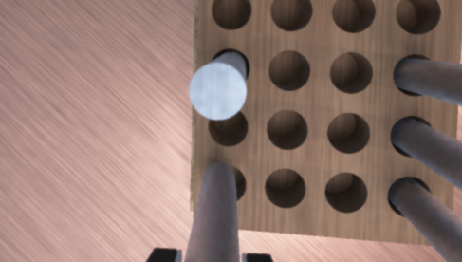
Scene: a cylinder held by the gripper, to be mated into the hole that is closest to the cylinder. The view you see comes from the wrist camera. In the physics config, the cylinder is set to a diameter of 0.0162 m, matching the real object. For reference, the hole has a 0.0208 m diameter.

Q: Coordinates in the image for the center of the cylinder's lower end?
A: [219, 179]

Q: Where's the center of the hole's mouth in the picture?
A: [226, 184]

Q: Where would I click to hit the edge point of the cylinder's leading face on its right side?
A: [235, 181]

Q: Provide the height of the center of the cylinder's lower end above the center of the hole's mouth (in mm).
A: 6.9 mm

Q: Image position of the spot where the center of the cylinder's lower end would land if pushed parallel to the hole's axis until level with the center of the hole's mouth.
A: [220, 173]

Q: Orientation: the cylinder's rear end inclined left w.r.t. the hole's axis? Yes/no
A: No

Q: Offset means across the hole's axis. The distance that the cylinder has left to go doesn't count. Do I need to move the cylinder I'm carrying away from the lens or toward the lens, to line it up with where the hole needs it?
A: I need to move it away from the lens.

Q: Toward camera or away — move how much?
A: 5.2 mm away from the camera.

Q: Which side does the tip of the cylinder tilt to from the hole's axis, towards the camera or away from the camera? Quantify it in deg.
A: Away, 5 degrees

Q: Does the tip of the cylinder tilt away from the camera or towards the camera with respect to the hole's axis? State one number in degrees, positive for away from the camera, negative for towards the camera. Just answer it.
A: 5
